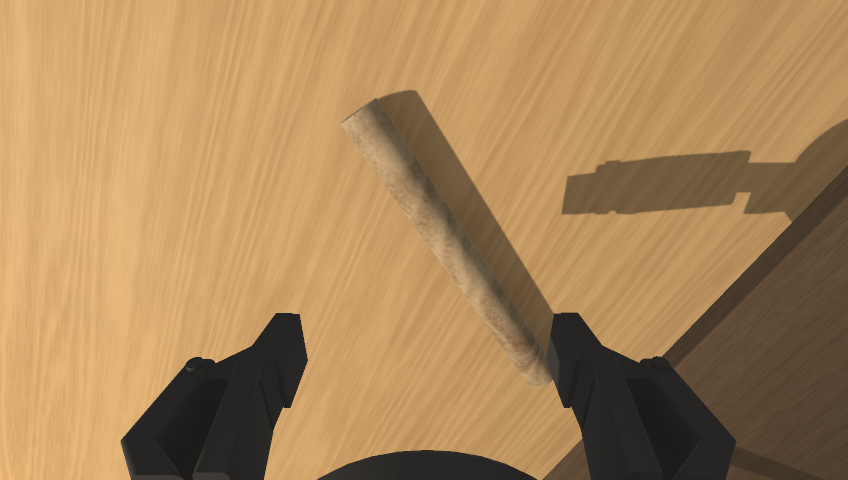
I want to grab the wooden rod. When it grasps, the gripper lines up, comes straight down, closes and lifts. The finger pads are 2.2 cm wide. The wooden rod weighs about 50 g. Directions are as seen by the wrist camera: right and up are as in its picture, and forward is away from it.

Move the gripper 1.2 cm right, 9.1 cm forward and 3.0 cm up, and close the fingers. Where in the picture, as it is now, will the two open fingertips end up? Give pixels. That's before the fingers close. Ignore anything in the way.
[370, 250] and [521, 249]

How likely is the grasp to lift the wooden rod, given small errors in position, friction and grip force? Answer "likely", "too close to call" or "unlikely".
too close to call

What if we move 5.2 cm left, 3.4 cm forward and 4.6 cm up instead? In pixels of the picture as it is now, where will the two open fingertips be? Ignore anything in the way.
[212, 216] and [410, 215]

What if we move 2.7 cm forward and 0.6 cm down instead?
[322, 337] and [529, 336]

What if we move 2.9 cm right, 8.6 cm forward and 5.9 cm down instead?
[397, 403] and [551, 403]

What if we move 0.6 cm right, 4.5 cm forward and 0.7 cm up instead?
[344, 299] and [531, 299]

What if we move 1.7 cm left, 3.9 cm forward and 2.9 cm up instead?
[293, 255] and [487, 255]

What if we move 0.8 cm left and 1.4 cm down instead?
[281, 375] and [526, 375]

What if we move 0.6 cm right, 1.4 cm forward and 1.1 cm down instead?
[329, 355] and [553, 355]

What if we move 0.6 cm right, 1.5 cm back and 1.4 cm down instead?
[308, 391] and [581, 390]
